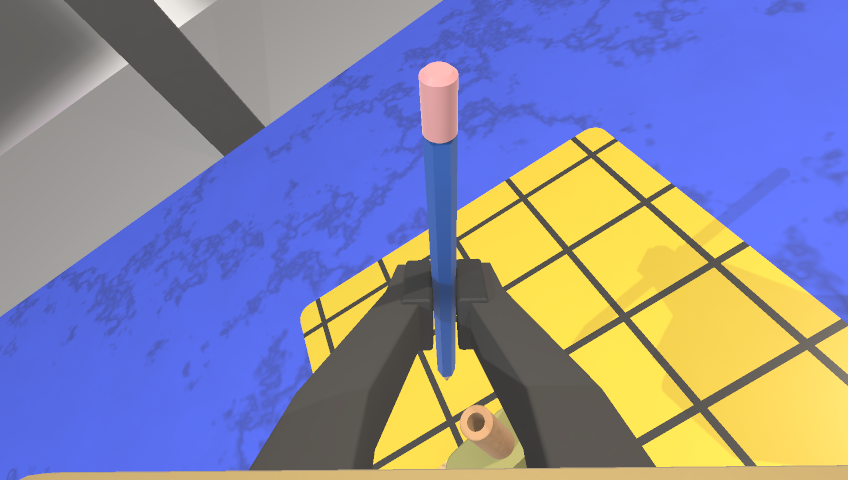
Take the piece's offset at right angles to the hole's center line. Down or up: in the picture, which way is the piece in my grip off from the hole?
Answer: up
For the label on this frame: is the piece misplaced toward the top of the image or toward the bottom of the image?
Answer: Top
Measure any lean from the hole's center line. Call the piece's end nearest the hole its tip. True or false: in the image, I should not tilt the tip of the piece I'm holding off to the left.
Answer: True
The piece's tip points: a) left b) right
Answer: a
